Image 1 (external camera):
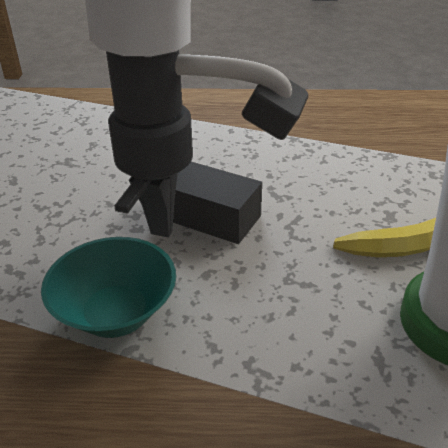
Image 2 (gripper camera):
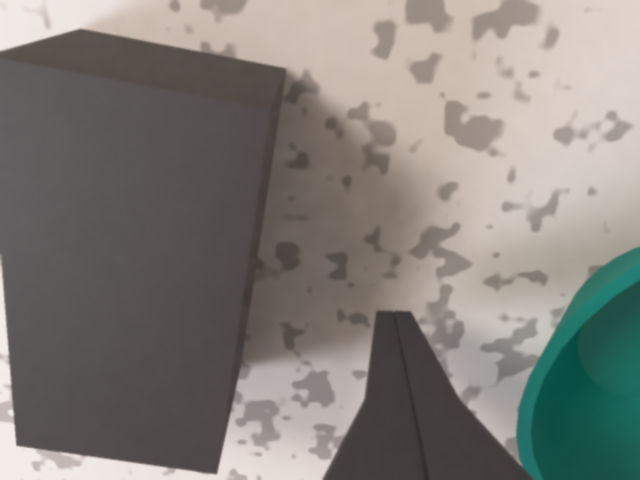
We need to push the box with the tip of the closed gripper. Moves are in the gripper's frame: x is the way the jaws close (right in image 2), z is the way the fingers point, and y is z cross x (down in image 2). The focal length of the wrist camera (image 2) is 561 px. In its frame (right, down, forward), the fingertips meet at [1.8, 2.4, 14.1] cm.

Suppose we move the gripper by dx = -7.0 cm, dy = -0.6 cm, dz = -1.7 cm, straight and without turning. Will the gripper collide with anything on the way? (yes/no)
yes
